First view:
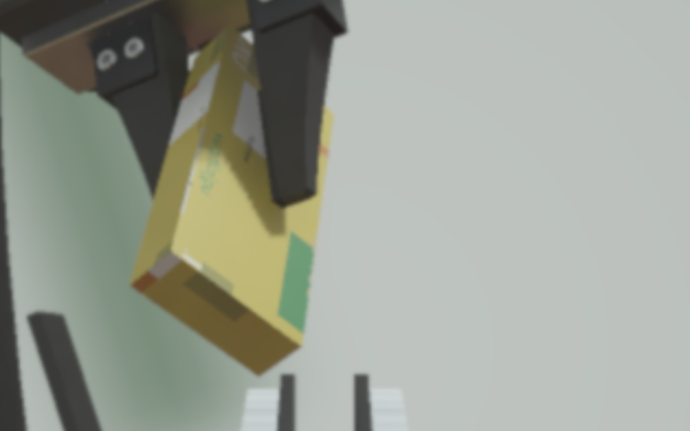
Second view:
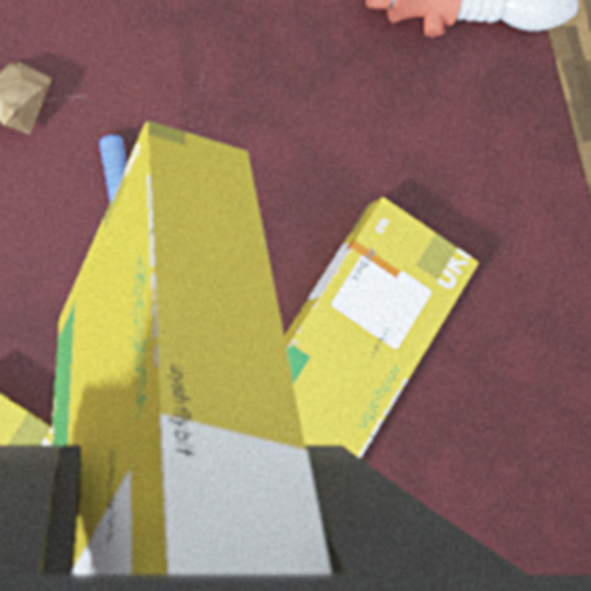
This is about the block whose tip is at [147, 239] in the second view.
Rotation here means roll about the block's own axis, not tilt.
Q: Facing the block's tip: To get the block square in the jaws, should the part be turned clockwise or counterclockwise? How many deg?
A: 20 deg clockwise
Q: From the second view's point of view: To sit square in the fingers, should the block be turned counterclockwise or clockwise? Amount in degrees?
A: 20 deg counterclockwise
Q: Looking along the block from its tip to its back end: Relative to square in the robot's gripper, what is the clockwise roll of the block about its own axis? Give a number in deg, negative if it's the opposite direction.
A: -20
